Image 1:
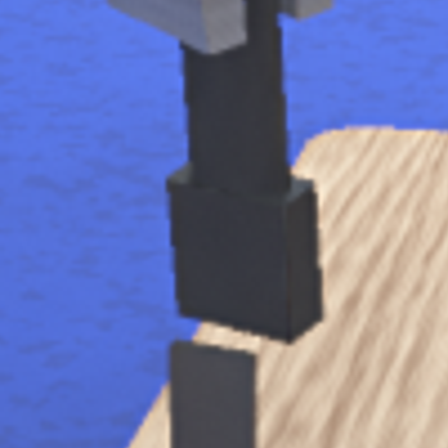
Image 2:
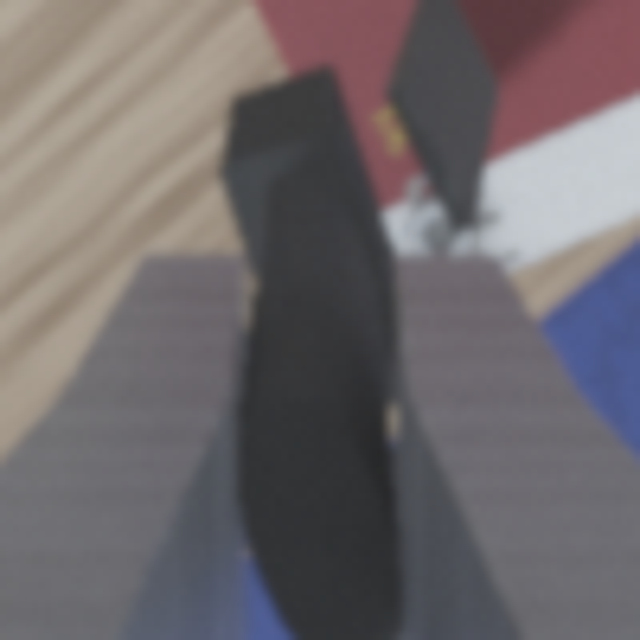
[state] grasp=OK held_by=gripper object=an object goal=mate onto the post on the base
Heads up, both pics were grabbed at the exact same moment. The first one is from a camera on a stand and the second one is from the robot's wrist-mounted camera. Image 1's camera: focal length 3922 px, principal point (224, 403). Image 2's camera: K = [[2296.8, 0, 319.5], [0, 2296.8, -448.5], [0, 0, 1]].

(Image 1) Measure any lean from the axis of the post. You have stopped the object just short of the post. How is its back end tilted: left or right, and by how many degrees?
Left, 4°
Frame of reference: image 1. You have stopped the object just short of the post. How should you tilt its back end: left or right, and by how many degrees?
Right, 4°
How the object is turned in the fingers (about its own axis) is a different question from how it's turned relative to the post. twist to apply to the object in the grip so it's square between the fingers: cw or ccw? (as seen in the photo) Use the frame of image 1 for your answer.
cw
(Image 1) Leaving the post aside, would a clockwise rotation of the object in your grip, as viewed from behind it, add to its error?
No
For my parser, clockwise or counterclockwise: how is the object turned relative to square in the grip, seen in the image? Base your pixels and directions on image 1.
counterclockwise
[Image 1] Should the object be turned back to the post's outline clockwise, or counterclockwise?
counterclockwise
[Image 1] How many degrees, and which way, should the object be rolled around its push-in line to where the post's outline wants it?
8° counterclockwise.
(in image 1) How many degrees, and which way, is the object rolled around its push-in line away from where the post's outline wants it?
8° clockwise.
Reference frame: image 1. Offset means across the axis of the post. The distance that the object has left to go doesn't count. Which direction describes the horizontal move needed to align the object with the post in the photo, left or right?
Left
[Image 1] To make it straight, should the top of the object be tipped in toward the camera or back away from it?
It should be tipped 8 degrees back away from the camera.
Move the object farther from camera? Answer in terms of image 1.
No
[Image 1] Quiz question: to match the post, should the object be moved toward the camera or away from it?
Toward it
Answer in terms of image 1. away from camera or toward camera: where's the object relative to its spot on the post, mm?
away from camera, 6 mm
